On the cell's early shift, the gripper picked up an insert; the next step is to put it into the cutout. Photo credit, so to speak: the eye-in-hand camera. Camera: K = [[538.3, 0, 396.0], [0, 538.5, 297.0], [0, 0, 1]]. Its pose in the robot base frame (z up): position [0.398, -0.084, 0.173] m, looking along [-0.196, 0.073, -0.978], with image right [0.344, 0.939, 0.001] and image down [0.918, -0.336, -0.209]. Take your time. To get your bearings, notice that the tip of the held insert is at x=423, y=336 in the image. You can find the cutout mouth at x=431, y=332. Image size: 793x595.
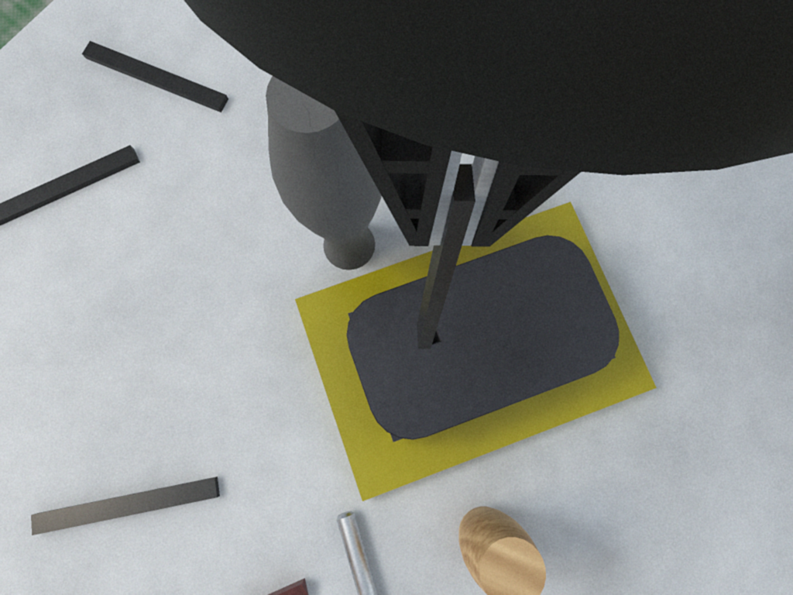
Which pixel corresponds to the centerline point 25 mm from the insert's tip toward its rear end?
x=433, y=298
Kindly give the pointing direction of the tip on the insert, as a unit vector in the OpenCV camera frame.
[-0.05, 0.43, 0.90]
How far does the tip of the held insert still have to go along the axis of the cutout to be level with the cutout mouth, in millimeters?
Hard to tell when looking along the axis: roughly 24 to 43 mm. A side view would settle it.
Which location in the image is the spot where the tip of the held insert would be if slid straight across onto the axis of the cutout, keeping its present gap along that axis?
x=439, y=313
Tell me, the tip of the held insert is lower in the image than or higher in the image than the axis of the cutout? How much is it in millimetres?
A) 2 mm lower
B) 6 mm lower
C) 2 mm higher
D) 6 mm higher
B
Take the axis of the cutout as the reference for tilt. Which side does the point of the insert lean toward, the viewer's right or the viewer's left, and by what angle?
The viewer's left, 3°
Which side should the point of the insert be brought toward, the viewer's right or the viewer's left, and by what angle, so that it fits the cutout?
The viewer's right, 3°
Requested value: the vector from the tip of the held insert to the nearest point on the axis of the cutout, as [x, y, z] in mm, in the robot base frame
[-4.5, 6.5, 0.0]
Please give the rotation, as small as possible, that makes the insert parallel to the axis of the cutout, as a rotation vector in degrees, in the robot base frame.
[7, 11, 0]
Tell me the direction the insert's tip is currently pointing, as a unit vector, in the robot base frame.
[0.20, -0.12, -0.97]
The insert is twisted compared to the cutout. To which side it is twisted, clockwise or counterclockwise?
Clockwise
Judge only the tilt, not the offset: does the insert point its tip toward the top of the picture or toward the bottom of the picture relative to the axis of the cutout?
down
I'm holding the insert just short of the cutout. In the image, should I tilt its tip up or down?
Up
